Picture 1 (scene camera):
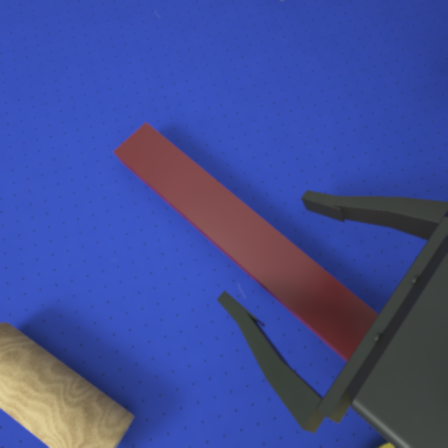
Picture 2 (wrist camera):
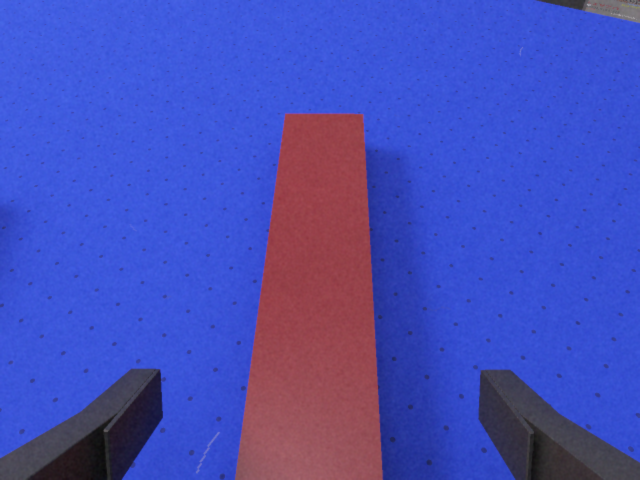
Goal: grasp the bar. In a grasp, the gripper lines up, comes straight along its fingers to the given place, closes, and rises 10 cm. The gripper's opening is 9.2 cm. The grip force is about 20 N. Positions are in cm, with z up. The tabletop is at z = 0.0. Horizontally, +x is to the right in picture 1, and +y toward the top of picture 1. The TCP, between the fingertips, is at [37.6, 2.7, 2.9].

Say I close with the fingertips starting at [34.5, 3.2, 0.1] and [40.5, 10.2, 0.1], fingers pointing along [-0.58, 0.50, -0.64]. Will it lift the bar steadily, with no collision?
No.
